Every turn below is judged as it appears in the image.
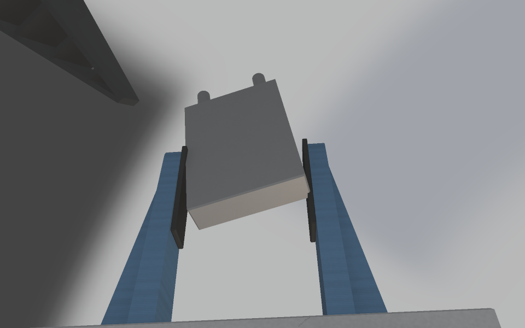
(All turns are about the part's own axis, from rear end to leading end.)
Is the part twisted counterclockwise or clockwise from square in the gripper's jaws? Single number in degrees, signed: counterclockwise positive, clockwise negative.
11.2

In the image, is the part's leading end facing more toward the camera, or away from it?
Away
